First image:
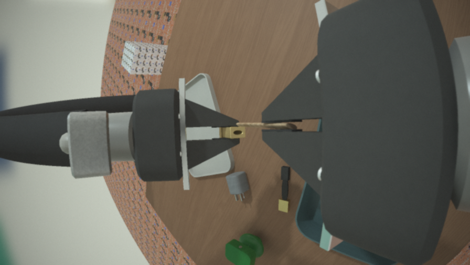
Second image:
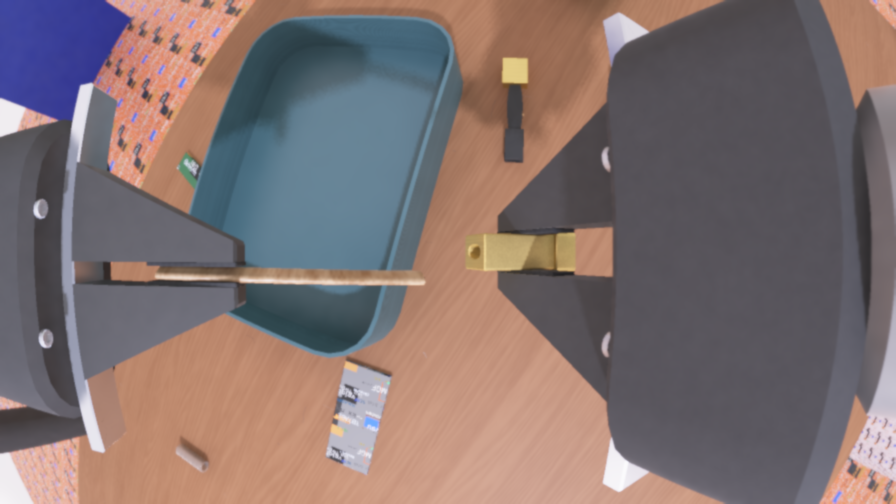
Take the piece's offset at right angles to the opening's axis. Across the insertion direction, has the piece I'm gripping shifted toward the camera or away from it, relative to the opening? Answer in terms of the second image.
It has shifted toward the camera.

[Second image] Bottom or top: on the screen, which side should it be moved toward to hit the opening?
top

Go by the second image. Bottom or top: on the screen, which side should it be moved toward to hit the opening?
top

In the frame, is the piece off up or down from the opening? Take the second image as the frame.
down
